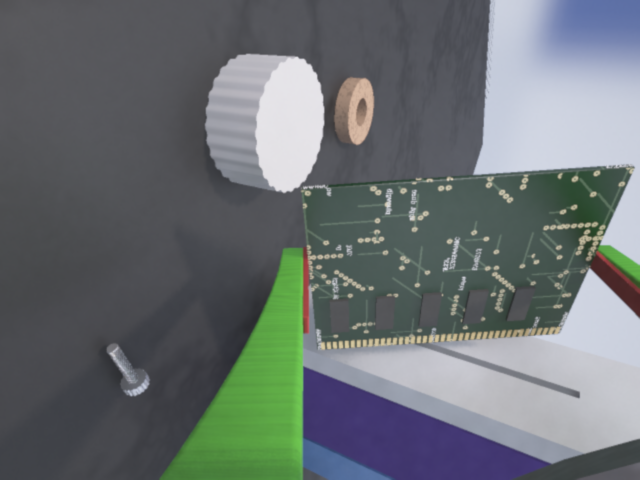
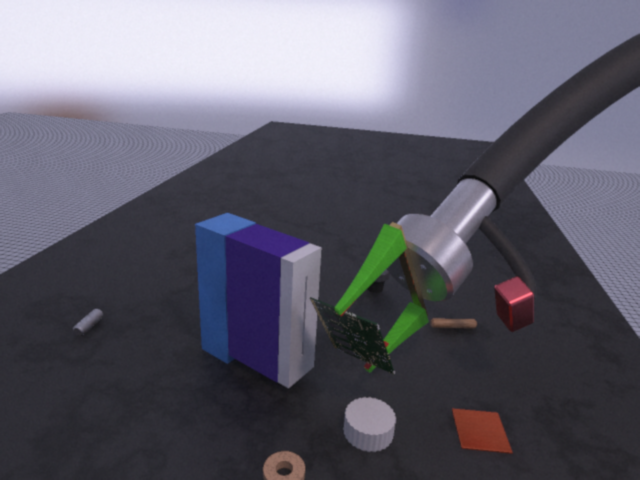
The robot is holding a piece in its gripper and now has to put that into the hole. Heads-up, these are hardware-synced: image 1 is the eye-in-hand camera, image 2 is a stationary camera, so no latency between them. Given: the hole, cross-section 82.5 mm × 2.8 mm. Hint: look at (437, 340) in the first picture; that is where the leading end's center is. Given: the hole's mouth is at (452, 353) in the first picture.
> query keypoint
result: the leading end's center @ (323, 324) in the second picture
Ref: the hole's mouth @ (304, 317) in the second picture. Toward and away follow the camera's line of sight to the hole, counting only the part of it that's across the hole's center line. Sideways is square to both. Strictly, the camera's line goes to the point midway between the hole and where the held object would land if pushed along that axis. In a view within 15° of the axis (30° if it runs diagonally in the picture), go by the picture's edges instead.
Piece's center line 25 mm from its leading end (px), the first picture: (446, 288)
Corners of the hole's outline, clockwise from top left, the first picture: (353, 318), (577, 390), (576, 397), (350, 323)
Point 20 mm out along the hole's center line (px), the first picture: (458, 317)
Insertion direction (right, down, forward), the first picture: [0.10, 0.77, 0.63]
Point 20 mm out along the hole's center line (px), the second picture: (322, 325)
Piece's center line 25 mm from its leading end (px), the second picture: (346, 334)
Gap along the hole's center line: 15 mm
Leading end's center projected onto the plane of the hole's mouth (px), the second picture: (309, 317)
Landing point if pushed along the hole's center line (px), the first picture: (434, 366)
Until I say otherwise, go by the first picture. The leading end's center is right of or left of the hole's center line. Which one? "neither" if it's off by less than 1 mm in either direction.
Left
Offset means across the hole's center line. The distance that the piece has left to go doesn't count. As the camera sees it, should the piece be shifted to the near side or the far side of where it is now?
the far side
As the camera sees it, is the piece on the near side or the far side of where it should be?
the near side
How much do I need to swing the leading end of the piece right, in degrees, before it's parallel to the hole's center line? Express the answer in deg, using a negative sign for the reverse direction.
+2.3
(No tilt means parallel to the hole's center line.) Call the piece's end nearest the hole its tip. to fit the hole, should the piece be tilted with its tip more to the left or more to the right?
right
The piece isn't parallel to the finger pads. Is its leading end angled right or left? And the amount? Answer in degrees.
3.9° right
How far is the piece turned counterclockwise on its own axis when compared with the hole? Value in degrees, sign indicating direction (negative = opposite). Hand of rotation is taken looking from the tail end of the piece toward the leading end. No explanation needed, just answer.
+29.5
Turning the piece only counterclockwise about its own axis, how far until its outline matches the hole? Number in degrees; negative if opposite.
-29.5
